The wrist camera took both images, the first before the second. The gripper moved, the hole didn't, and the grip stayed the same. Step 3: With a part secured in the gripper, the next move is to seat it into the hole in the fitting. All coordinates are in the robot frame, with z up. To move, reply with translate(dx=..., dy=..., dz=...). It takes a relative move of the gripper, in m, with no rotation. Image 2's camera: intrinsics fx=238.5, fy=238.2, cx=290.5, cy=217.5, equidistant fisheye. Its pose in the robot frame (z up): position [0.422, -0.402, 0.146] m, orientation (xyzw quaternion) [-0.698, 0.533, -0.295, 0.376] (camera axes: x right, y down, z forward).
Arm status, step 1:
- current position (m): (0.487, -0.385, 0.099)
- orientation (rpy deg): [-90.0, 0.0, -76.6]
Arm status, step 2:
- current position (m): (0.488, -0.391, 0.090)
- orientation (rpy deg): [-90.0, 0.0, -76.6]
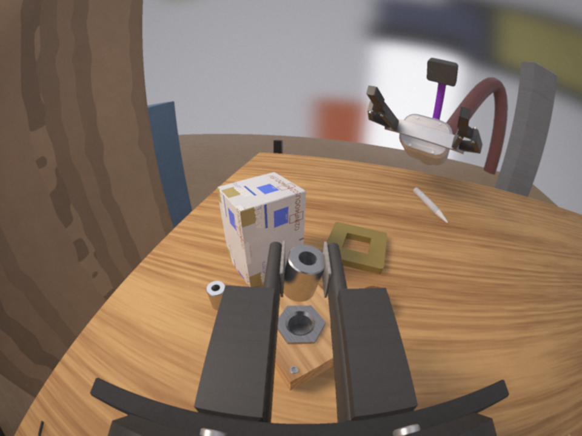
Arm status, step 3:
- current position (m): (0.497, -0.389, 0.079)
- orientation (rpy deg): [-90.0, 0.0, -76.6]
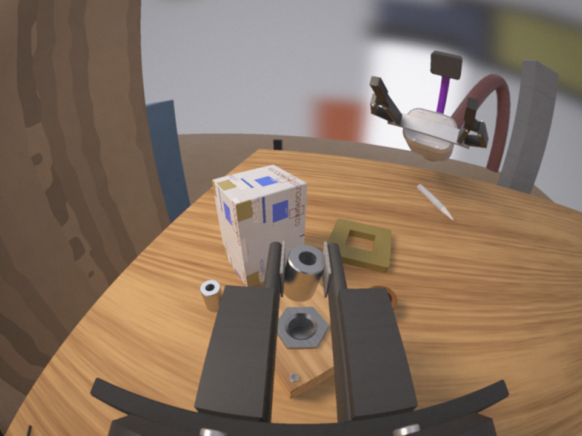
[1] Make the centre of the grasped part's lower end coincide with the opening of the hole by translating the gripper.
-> translate(dx=0.006, dy=-0.002, dz=-0.042)
